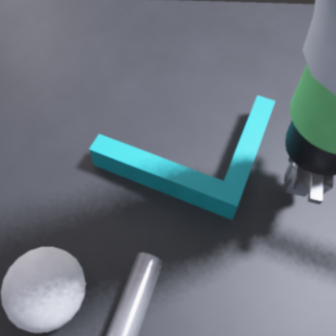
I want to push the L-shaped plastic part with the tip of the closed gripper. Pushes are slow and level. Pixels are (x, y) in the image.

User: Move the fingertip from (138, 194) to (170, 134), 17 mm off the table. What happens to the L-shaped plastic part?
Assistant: It slides, and turns clockwise by about 30° (seen from above).
